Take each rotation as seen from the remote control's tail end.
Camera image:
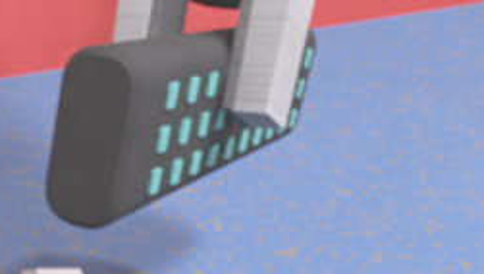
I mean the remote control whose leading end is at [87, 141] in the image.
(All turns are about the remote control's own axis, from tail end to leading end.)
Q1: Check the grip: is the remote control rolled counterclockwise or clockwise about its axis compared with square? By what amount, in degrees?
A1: counterclockwise, 8°

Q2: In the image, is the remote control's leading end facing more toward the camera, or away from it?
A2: toward
